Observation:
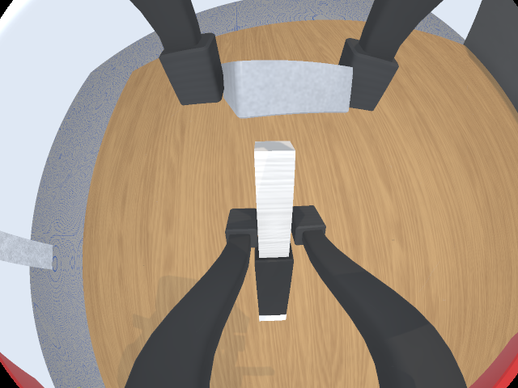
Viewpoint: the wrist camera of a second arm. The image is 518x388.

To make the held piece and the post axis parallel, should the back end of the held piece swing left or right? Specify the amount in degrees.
1 deg left
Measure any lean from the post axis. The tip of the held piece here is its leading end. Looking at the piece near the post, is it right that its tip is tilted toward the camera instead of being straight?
No
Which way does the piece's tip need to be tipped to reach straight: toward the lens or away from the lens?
Toward the lens, by 9°.
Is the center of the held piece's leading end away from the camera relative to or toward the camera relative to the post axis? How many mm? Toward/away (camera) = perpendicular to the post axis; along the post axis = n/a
13.4 mm toward
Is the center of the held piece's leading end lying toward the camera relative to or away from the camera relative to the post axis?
toward
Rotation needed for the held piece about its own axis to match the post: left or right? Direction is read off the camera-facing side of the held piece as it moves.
left
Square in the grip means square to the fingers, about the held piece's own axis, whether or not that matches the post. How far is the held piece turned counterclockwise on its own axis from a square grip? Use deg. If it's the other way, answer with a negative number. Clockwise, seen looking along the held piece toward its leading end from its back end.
19
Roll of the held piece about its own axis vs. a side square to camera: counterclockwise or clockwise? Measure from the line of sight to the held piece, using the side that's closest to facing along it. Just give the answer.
counterclockwise
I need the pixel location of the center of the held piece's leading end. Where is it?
(279, 101)
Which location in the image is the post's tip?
(273, 145)
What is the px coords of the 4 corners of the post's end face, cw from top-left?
(255, 141), (289, 140), (295, 150), (254, 151)
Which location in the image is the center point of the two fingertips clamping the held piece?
(279, 91)
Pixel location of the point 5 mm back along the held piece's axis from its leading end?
(279, 79)
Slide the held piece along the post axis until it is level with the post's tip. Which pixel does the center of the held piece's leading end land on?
(279, 159)
